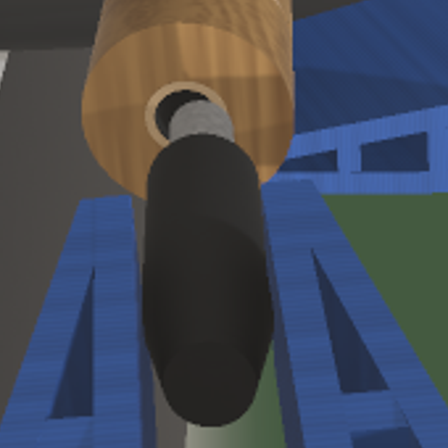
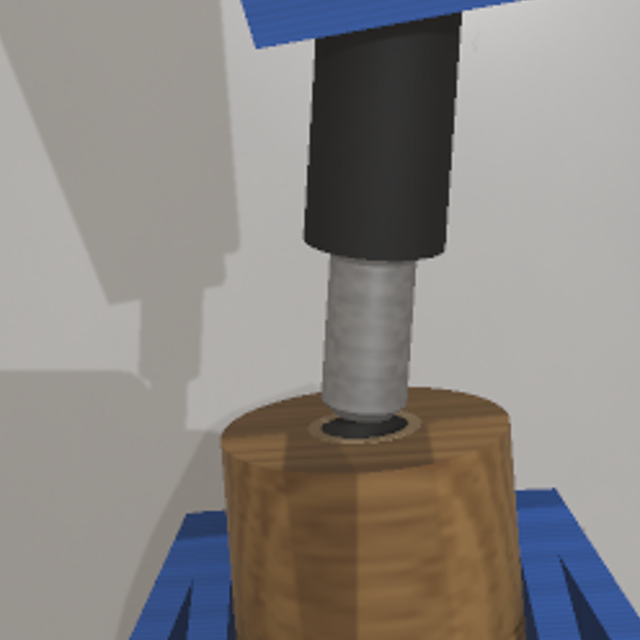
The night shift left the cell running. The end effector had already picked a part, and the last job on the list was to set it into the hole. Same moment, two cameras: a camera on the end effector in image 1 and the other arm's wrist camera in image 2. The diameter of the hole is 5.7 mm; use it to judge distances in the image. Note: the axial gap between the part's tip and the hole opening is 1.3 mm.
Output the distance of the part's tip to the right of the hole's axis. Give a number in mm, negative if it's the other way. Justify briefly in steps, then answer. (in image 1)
Leading end at (201, 126), hole at (186, 118)
Gap along the axis ≈ 1.3 mm
Pushed straight in, it lands at (201, 117)
Its miss has a component of 15.0 px to the right
Scale that way ≈ 11.4 px/mm
Offset = 15.0 / 11.4 = 1.3 mm
Final answer: +1.3
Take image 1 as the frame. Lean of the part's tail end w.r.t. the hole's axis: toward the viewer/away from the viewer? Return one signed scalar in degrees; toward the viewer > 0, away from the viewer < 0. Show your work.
Leading end at (201, 126)
30 mm back along its center line: (207, 322)
If it were straight, that would be at (180, 376)
The difference has a component of 54.0 px toward the viewer
At about 12.23 px/mm, that's 54.0 / 12.23 = 4.4 mm
Its tail end leans asin(4.4 / 30) = 8° that way, so its leading end points away from the viewer
Final answer: +8
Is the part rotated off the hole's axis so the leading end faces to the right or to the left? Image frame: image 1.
left
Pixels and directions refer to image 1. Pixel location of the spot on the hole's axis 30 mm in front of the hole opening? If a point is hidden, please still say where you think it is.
(162, 362)
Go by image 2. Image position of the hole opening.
(364, 425)
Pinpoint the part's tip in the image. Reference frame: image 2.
(363, 411)
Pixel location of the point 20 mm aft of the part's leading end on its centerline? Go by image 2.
(383, 102)
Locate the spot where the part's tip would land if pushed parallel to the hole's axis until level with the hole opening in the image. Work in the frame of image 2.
(364, 431)
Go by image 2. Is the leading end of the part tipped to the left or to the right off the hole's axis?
left
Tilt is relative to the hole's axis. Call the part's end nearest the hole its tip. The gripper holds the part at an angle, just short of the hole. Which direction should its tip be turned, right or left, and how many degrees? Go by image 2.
Right, 8 degrees
